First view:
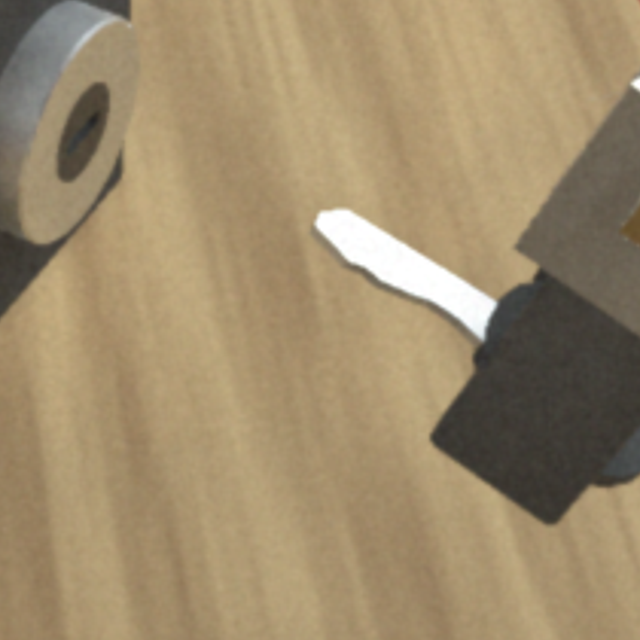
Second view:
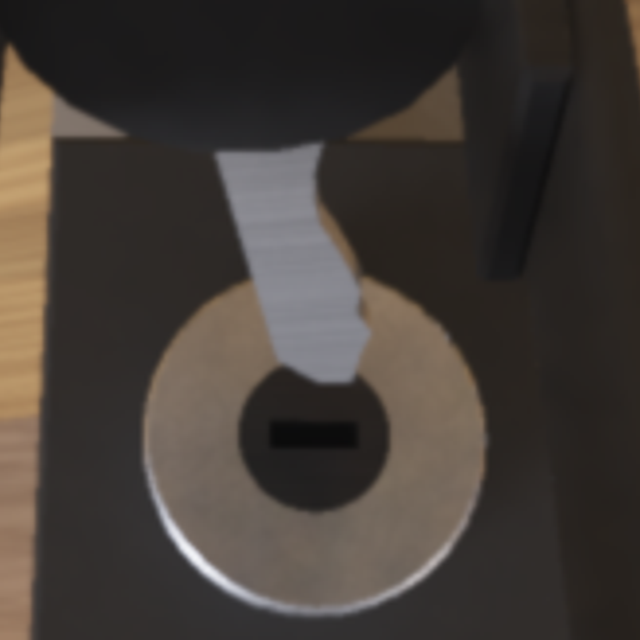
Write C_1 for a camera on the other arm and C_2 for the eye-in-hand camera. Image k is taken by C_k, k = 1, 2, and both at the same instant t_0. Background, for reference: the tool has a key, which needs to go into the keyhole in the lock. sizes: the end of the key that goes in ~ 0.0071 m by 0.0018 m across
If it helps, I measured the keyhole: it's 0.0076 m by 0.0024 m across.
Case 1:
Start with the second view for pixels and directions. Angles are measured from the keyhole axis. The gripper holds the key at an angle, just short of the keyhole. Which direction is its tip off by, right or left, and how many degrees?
Right, 11 degrees
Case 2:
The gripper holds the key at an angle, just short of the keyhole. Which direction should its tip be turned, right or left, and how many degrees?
Left, 11 degrees
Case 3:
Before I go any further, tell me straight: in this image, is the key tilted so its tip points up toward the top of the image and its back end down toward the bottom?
No
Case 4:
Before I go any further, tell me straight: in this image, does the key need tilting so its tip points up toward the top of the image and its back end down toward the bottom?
Yes
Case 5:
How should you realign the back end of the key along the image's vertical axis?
Tilt it down
